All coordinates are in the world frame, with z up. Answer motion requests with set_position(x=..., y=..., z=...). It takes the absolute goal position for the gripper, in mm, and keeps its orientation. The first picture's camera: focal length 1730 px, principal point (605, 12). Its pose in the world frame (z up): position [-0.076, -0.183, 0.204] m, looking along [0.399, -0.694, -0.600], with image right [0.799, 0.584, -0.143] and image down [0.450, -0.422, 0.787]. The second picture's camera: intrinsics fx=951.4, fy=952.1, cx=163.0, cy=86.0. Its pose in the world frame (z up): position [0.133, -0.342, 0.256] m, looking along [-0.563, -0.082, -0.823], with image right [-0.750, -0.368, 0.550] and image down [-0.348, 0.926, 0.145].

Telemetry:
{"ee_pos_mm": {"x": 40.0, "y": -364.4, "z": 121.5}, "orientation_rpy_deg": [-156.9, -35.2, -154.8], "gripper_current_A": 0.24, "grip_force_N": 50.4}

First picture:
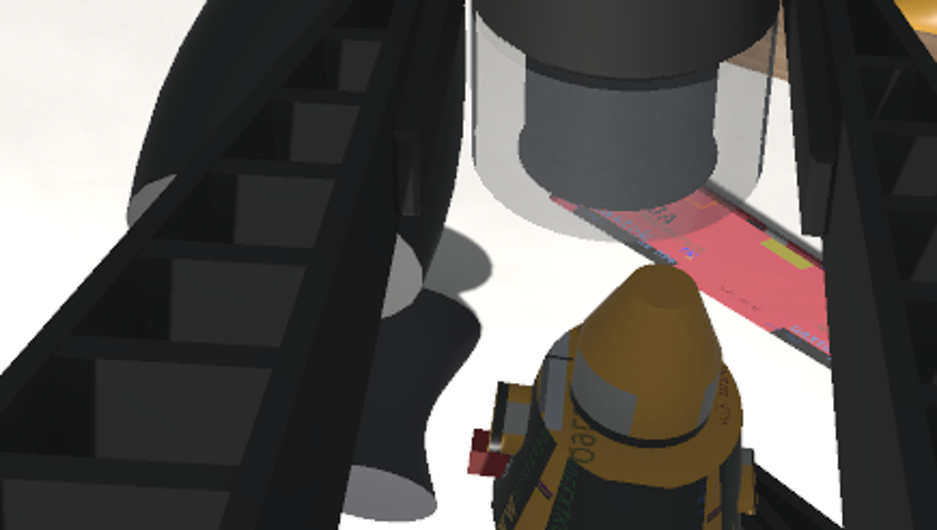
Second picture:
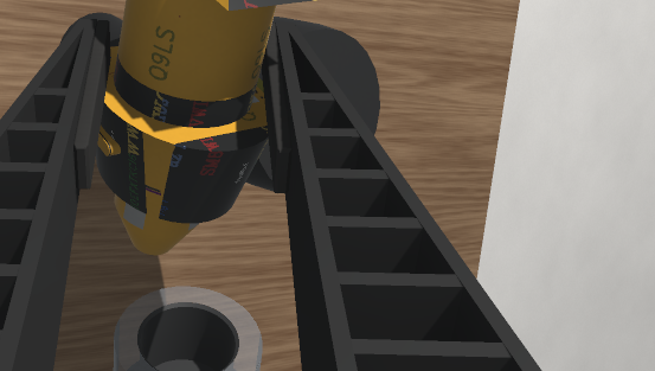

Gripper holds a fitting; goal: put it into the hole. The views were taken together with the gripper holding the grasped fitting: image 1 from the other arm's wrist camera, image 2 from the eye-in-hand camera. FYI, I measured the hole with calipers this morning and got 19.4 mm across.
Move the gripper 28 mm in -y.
set_position(x=40.0, y=-392.4, z=121.5)

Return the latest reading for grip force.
50.4 N
